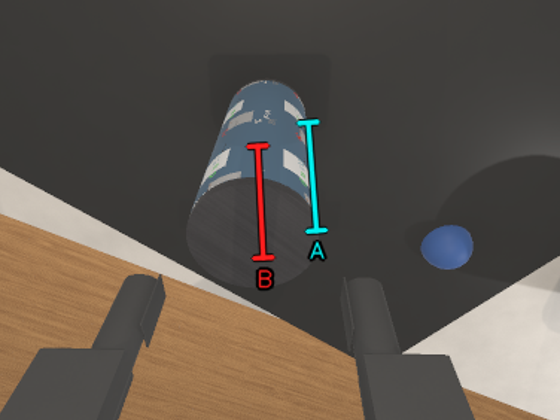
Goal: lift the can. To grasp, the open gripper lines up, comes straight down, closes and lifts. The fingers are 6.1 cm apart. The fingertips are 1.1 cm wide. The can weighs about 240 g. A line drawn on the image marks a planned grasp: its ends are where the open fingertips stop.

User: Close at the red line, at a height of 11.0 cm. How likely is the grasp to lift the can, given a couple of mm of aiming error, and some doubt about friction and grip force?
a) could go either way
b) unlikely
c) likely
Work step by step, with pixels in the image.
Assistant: Open fingertips: [257, 146] and [263, 257]
Way in: clear.
The fingers overlap it by 2.4 cm from their tips.
Width at the pads: 5.2 cm
Once gripped, the pads press on it head-on.
Weight: about 240 g
Center of mass: [261, 162], 0.2 cm horizontally from the middle of where it's gripped
The pads can hold that.
Answer: c
